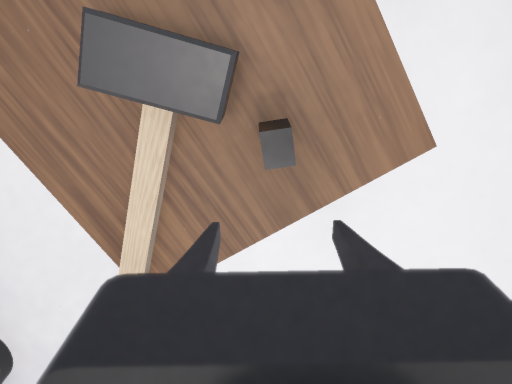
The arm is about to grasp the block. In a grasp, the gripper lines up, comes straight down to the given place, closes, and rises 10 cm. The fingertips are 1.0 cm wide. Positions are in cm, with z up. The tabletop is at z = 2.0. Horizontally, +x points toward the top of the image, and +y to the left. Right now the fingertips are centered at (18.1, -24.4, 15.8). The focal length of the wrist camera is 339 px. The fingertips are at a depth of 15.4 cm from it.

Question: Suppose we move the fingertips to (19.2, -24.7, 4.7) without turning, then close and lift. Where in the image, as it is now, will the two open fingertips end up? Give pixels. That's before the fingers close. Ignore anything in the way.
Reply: (237, 146) and (306, 145)

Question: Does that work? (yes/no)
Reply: yes

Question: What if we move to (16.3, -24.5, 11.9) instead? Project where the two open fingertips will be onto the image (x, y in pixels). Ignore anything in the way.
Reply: (229, 227) and (317, 225)

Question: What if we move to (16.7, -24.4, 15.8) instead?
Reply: (221, 256) and (330, 255)

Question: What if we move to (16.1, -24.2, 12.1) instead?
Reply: (224, 230) and (313, 229)

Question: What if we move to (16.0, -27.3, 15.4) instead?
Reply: (280, 266) and (385, 264)
